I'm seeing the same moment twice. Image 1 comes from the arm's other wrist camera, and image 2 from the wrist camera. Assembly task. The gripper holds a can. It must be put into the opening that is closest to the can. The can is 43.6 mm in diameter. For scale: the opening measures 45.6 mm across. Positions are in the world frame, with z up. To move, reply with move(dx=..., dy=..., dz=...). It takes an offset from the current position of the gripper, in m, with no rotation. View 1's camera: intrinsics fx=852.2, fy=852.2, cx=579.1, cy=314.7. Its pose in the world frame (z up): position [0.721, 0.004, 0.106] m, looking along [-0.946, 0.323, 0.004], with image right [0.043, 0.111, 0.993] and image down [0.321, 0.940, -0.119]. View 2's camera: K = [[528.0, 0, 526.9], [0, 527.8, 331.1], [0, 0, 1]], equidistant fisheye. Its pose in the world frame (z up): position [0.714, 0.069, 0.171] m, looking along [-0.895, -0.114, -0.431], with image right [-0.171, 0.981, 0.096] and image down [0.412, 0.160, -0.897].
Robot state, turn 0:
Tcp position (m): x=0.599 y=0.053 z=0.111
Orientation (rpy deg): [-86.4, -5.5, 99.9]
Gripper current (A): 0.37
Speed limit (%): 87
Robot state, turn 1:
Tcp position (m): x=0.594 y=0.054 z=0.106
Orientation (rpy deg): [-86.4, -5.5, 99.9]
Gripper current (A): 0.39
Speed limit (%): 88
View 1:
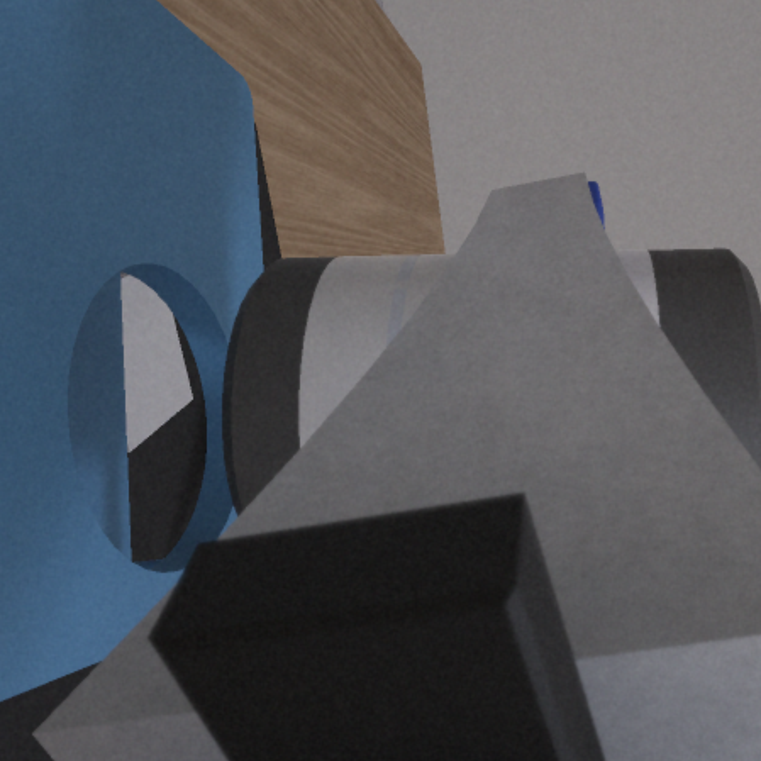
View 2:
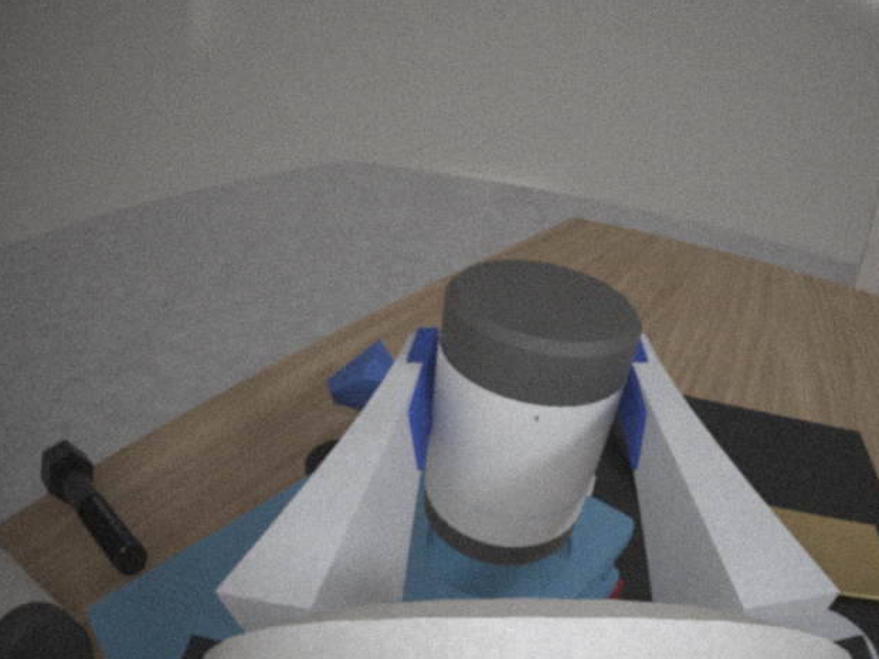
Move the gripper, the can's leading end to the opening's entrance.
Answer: move(dx=-0.003, dy=0.000, dz=-0.017)
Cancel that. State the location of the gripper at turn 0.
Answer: x=0.599 y=0.053 z=0.111
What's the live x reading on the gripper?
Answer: 0.594 m
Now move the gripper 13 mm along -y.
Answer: move(dx=0.000, dy=-0.013, dz=0.000)
